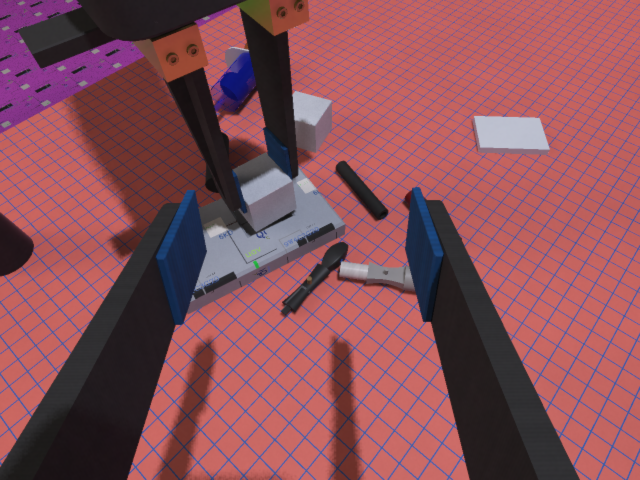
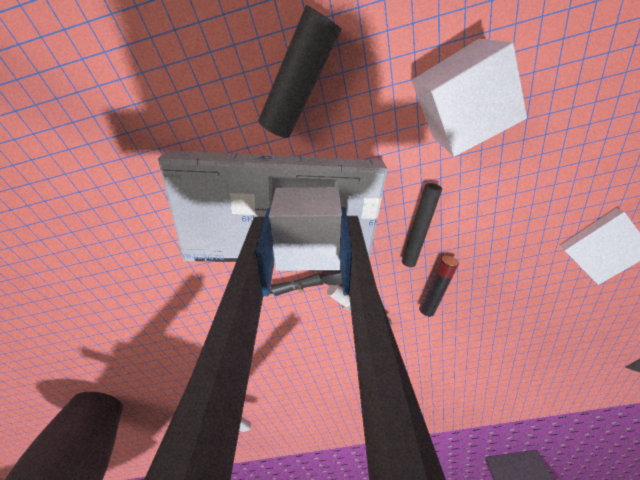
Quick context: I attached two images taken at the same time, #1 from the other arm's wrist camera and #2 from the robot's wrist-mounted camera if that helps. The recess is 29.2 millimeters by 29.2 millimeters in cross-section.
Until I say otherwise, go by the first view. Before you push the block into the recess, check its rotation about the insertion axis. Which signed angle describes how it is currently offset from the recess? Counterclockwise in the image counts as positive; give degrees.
+4°
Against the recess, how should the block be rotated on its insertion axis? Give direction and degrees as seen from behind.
Clockwise 4°
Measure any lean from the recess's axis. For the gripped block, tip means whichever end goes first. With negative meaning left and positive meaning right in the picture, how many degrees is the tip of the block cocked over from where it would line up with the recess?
2°
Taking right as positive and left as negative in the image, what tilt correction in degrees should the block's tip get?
-2°
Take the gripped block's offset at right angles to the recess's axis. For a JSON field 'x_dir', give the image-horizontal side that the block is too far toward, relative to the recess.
right
